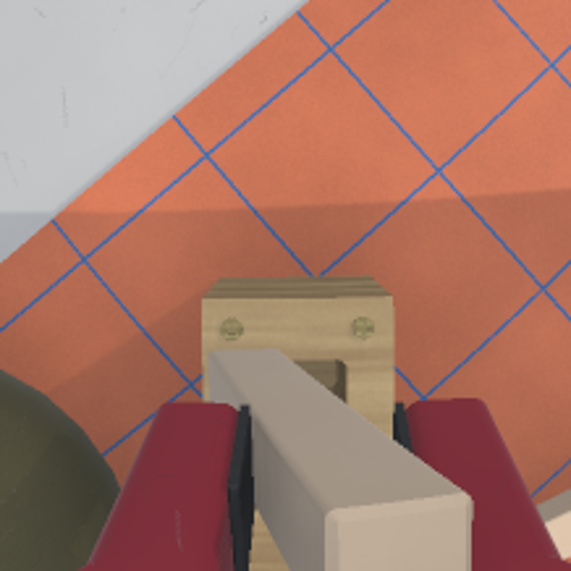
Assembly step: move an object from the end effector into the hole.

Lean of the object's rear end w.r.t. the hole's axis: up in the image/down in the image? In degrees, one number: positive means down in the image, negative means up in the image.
-1
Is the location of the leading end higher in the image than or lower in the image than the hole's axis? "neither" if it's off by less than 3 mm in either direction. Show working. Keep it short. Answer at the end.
Leading end at (244, 383), hole at (308, 396)
Gap along the axis ≈ 8.9 mm
Pushed straight in, it lands at (246, 373)
Its miss has a component of 23.2 px up in the image
Scale that way ≈ 5.28 px/mm
Offset = 23.2 / 5.28 = 4.4 mm
=> higher
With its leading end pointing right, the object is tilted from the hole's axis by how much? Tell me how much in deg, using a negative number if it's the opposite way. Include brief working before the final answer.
Leading end at (244, 383)
50 mm back along its center line: (310, 465)
If it were straight, that would be at (221, 473)
The difference has a component of 89.1 px right
At about 8.91 px/mm, that's 89.1 / 8.91 = 10.0 mm
Its rear end leans asin(10.0 / 50) = 12° that way, so its leading end points left
=> -12
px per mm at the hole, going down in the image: 5.2
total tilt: 12 degrees
